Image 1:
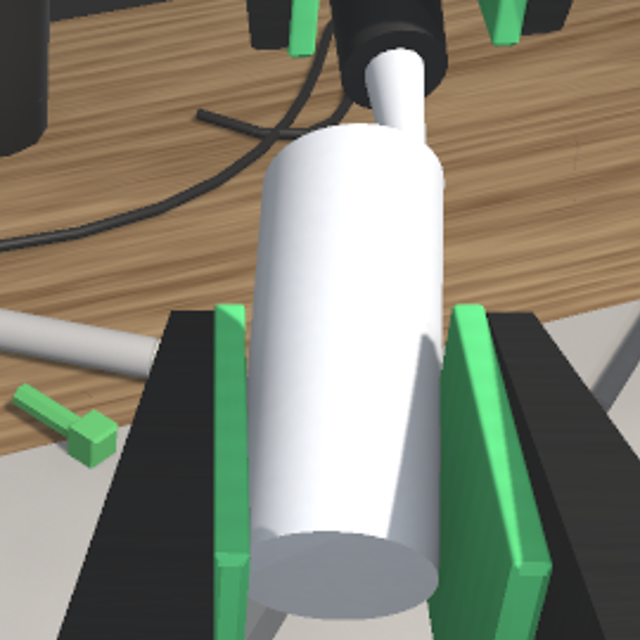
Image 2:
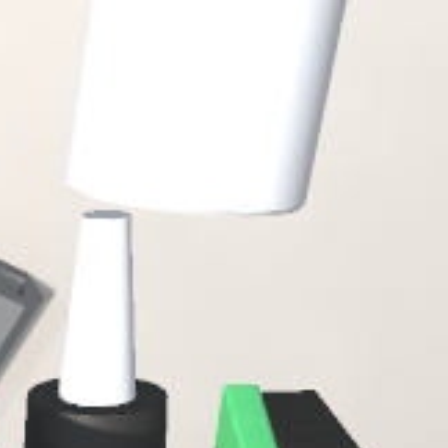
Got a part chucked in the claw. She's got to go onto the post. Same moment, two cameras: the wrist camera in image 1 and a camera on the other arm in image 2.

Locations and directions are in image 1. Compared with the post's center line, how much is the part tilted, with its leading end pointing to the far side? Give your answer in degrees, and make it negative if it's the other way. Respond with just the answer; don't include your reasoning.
-1

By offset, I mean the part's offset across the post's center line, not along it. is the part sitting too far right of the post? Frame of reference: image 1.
no

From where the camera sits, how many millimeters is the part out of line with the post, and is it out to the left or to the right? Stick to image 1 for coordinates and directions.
3.6 mm, to the left

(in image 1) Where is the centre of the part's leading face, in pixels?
(351, 183)

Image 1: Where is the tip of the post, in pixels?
(406, 171)

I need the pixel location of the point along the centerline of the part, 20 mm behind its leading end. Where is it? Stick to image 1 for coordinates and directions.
(340, 433)

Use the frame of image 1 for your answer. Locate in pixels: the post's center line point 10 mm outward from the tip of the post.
(421, 286)

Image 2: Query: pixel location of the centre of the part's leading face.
(181, 196)

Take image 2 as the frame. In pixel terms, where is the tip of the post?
(106, 214)

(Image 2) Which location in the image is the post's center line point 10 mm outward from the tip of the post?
(116, 4)

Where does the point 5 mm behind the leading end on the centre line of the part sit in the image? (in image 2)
(199, 92)

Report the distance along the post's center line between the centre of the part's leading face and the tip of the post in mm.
0.8 mm

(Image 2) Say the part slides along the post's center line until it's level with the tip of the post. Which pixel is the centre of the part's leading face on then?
(180, 212)

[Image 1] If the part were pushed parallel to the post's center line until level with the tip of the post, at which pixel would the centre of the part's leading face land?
(351, 174)
